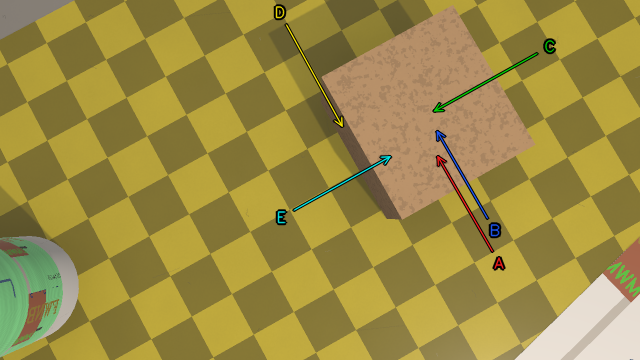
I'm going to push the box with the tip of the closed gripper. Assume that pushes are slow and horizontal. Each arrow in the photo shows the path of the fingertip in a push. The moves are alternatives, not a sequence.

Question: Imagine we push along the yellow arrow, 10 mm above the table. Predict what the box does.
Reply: It slides, and turns counterclockwise by about 30° (seen from above).

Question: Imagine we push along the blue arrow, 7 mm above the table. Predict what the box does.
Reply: It slides, and turns counterclockwise by about 25° (seen from above).
